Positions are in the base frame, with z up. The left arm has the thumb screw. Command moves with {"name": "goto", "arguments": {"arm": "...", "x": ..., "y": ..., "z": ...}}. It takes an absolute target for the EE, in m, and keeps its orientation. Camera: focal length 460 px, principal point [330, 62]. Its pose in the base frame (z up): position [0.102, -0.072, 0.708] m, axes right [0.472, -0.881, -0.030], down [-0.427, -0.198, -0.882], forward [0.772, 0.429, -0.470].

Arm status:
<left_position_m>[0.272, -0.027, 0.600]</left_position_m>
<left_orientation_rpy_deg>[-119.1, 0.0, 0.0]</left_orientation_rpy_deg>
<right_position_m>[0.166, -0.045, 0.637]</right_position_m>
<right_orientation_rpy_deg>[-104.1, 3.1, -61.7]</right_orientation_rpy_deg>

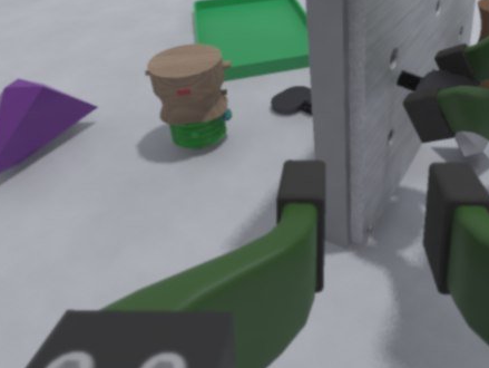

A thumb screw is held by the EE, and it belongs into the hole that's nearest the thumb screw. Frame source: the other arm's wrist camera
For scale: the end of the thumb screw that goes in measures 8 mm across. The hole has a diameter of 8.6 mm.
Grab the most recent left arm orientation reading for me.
[-119.1, 0.0, 0.0]
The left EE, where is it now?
[0.272, -0.027, 0.600]
